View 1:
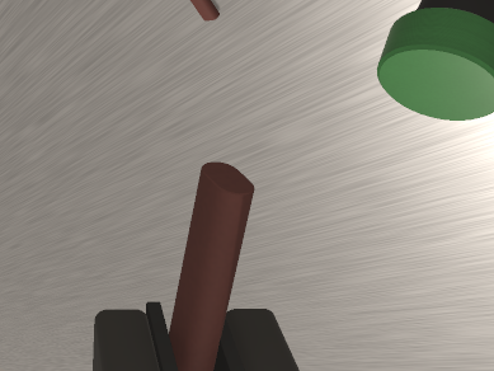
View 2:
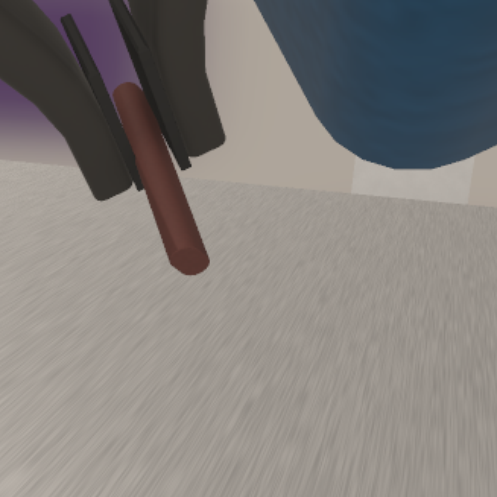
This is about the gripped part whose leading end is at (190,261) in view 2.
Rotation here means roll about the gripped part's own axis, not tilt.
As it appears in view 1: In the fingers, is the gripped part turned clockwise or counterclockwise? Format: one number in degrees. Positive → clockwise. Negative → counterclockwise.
-20
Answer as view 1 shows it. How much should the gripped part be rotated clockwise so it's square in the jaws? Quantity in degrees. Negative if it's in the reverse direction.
20
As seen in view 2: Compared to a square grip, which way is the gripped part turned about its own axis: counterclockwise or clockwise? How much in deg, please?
Counterclockwise, 20 deg
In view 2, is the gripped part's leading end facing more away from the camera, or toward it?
Toward
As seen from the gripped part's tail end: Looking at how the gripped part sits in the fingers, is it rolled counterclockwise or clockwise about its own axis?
Clockwise
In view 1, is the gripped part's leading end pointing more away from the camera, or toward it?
Toward
